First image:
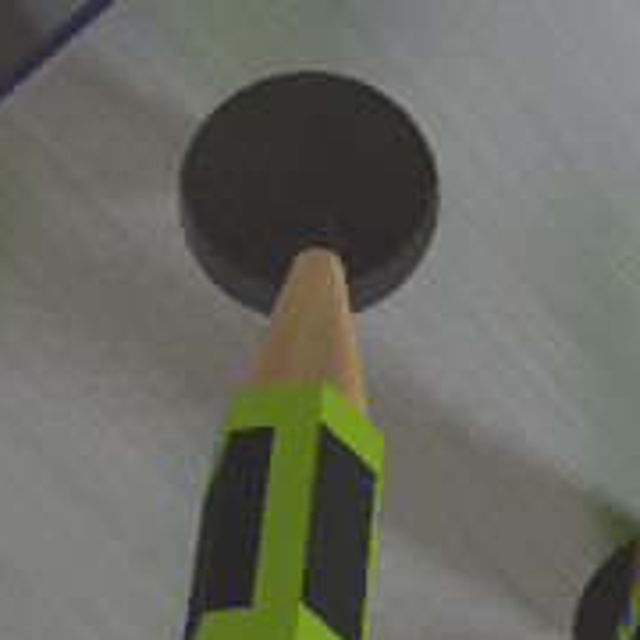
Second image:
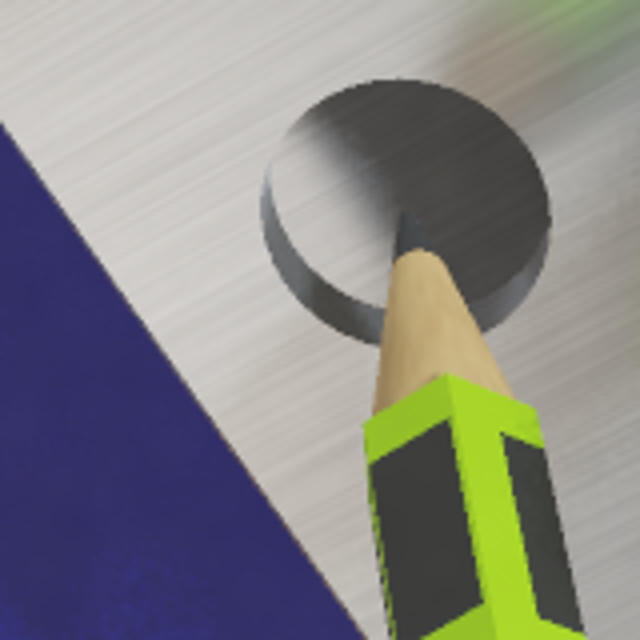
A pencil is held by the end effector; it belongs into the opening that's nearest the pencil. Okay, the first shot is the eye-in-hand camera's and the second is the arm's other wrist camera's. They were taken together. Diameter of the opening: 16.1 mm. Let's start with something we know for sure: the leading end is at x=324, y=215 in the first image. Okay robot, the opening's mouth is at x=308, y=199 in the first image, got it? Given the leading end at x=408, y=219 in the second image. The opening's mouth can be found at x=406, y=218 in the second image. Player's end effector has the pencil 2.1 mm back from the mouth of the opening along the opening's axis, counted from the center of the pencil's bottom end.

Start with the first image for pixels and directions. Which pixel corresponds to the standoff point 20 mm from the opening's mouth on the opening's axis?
x=312, y=336
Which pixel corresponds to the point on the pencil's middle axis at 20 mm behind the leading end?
x=301, y=410
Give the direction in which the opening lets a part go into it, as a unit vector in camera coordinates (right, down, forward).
[-0.01, -0.59, 0.81]
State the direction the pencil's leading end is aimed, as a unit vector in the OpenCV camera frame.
[0.06, -0.72, 0.69]
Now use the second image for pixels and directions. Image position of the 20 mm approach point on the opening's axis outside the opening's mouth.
x=377, y=378
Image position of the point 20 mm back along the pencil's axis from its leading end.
x=444, y=418
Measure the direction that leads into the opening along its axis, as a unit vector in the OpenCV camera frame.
[-0.02, -0.59, 0.81]
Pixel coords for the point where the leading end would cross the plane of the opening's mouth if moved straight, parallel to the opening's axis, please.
x=410, y=203
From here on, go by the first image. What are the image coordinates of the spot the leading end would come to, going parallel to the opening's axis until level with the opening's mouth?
x=323, y=201
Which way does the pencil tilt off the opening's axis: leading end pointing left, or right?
right
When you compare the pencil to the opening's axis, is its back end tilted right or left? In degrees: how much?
4.8° left
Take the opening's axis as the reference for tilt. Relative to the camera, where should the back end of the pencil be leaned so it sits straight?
Toward the camera
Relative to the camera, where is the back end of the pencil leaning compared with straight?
Away from the camera
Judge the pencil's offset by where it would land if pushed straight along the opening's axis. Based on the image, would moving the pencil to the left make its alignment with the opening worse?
No
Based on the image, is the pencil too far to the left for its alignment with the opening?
No
